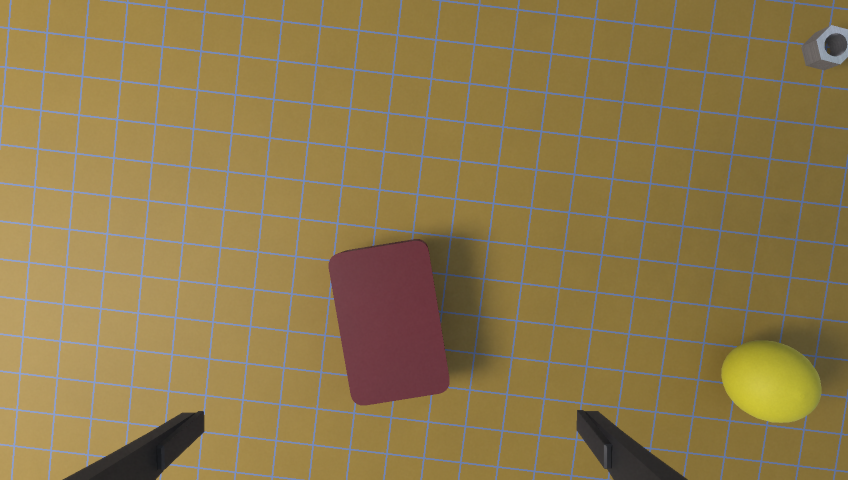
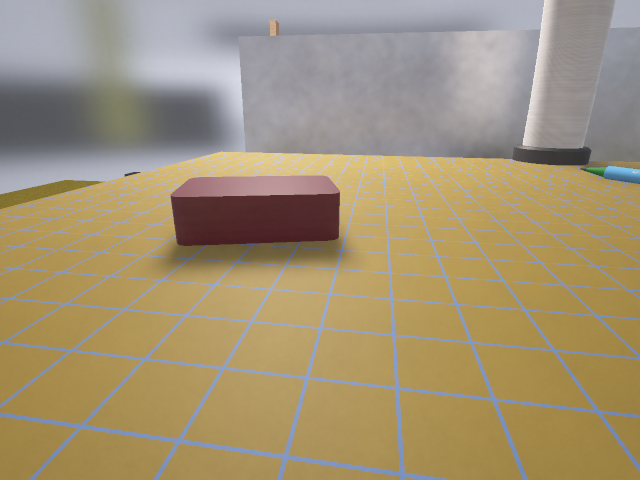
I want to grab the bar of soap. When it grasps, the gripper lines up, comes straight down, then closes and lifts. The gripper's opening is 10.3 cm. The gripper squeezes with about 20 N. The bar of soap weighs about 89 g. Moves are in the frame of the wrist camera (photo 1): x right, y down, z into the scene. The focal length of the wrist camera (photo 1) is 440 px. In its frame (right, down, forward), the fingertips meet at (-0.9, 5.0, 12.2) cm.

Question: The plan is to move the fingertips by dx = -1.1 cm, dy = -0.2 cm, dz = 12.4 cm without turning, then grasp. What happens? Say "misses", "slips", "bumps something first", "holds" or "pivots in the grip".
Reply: holds
